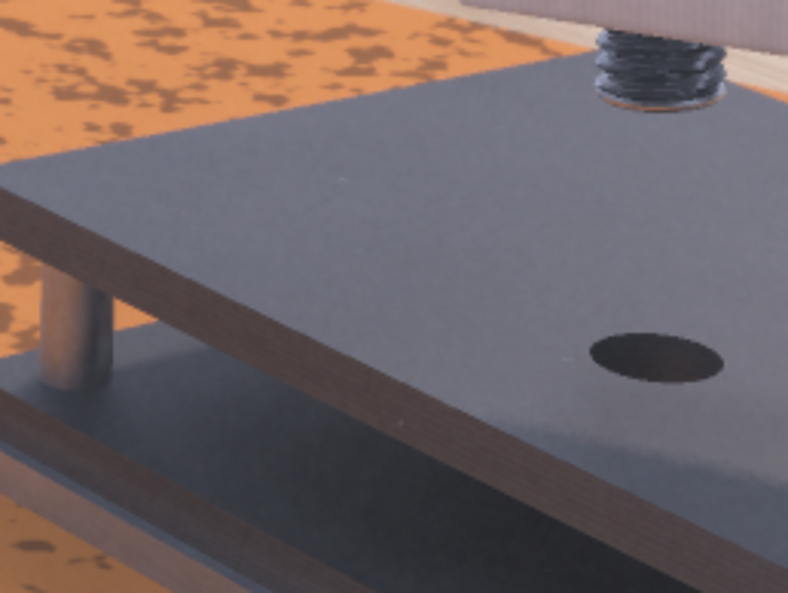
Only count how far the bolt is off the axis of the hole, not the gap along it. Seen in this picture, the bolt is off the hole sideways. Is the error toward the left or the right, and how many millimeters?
Toward the left, 1.4 mm
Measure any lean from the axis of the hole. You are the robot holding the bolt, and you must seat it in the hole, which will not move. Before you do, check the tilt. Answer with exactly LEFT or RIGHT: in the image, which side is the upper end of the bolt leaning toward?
LEFT
